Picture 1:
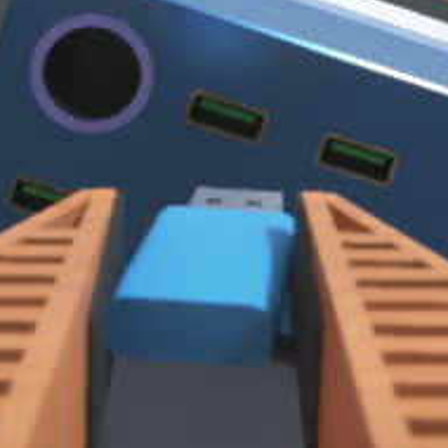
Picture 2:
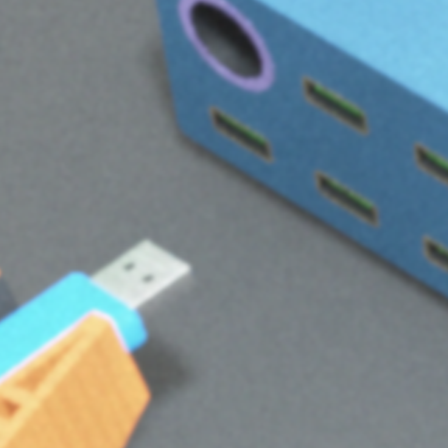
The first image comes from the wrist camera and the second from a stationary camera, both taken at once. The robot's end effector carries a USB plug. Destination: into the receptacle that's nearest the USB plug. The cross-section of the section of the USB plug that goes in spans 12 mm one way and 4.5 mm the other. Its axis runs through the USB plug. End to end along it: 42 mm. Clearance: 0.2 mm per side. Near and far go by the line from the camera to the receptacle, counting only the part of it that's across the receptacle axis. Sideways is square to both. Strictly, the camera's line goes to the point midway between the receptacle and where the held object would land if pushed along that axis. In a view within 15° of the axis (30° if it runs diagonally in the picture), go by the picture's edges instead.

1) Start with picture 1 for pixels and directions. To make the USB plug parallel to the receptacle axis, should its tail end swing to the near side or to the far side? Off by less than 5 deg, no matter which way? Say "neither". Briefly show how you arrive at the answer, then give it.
Tip at [239, 204]
30 mm back along its center line: [205, 288]
If it were straight, that would be at [243, 301]
The difference has a component of 13.3 px to the near side
At about 8.24 px/mm, that's 13.3 / 8.24 = 1.6 mm
Its tail end leans asin(1.6 / 30) = 3° that way, so its tip points to the far side
Final answer: neither
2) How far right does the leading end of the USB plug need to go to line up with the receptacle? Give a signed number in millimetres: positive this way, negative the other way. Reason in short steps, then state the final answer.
Tip at [239, 204], receptacle at [226, 117]
Gap along the axis ≈ 40.5 mm
Pushed straight in, it lands at [235, 117]
Its miss has a component of 9.7 px right
Scale that way ≈ 5.9 px/mm
Offset = 9.7 / 5.9 = 1.6 mm
Final answer: -1.6
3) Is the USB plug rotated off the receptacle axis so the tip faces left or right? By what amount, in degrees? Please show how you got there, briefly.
Tip at [239, 204]
30 mm back along its center line: [205, 288]
If it were straight, that would be at [243, 301]
The difference has a component of 37.5 px left
At about 8.79 px/mm, that's 37.5 / 8.79 = 4.3 mm
Its tail end leans asin(4.3 / 30) = 8° that way, so its tip points right
Final answer: Right, 8 deg
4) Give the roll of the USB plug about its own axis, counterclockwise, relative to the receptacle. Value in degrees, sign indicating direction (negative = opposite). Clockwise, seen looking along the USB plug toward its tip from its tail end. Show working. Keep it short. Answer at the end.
Across its tip, its midline runs from [196, 202] to [282, 207]
Matched to the receptacle, that would run from [198, 189] to [280, 220]
So it's rolled about 17° counterclockwise
Final answer: 17
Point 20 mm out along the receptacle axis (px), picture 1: [226, 156]
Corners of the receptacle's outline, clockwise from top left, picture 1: [196, 93], [265, 115], [255, 141], [186, 119]
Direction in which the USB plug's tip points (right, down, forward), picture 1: [0.08, -0.11, 0.99]
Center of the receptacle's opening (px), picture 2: [335, 105]
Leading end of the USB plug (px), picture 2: [172, 263]
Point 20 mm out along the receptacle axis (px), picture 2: [252, 180]
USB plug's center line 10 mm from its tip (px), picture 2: [121, 298]
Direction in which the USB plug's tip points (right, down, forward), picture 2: [0.71, -0.54, 0.45]
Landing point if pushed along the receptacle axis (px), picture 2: [342, 107]
